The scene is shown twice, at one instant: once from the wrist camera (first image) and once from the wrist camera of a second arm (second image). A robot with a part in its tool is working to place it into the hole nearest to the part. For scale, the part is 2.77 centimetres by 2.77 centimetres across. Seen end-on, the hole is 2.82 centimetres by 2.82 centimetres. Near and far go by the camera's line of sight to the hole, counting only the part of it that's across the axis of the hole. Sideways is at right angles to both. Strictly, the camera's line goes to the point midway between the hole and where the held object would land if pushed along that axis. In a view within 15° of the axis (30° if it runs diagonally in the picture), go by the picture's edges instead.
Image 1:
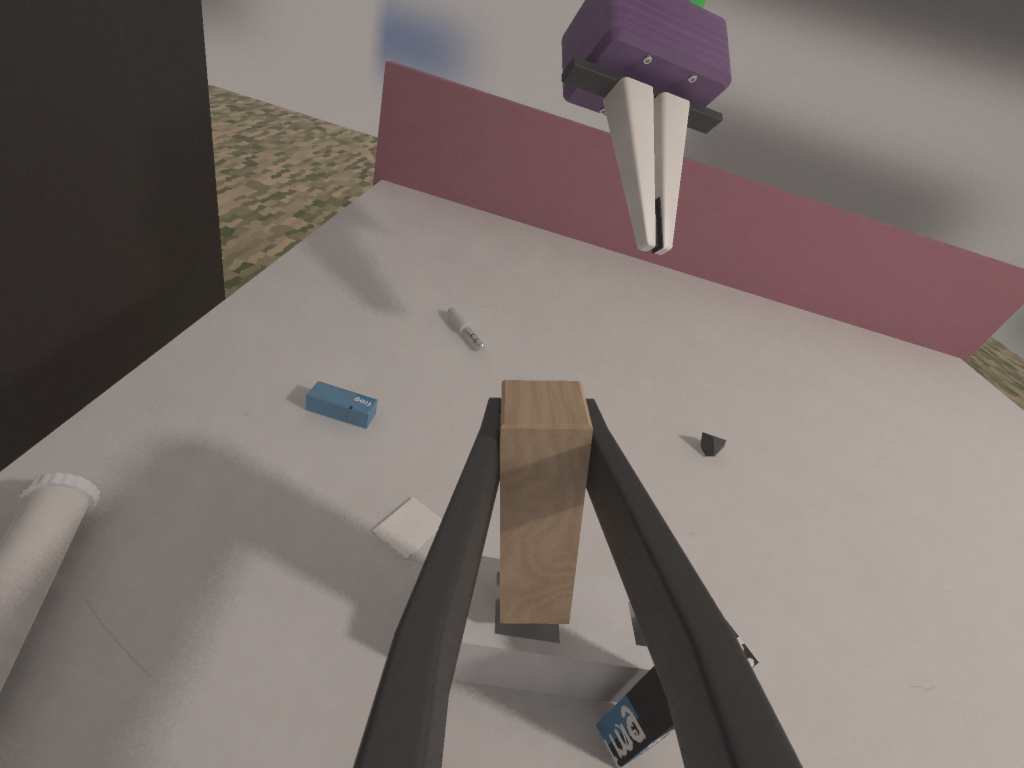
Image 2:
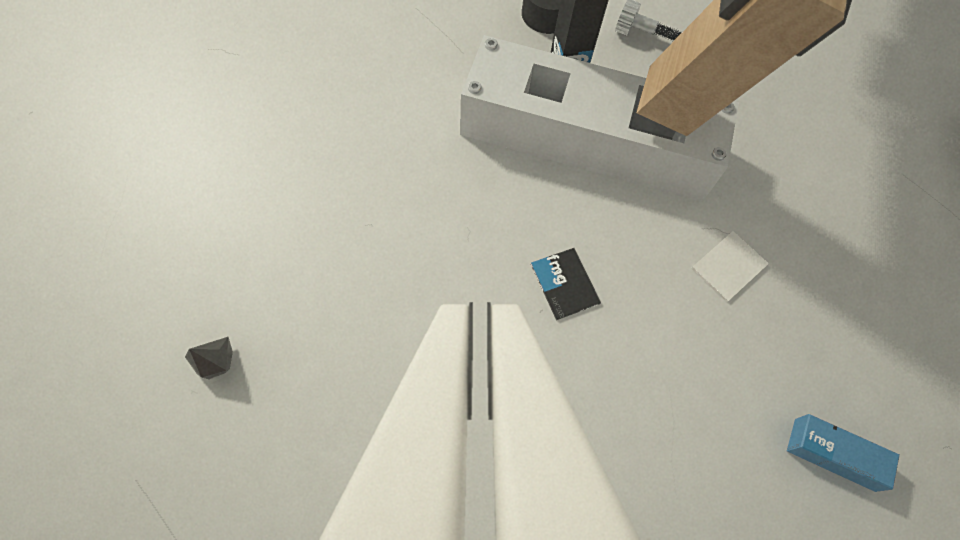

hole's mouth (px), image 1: (527, 605)
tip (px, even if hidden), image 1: (533, 594)
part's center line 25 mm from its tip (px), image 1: (535, 555)
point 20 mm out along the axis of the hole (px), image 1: (540, 581)
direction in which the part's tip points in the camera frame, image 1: [-0.01, 0.86, 0.52]
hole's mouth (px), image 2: (661, 113)
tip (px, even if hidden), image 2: (666, 102)
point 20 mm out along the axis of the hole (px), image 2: (674, 87)
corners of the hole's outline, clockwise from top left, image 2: (639, 84), (693, 99), (684, 143), (628, 128)
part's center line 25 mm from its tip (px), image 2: (696, 76)
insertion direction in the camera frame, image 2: [-0.04, 0.40, 0.92]
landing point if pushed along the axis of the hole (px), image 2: (661, 113)
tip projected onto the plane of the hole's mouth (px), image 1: (527, 605)
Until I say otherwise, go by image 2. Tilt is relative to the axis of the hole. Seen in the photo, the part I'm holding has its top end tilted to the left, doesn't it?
No
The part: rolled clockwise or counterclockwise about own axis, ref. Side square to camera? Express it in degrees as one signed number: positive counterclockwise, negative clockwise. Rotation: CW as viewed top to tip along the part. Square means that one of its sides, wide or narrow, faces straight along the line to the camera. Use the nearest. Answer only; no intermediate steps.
28
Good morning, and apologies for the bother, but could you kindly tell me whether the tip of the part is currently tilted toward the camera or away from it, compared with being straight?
Away
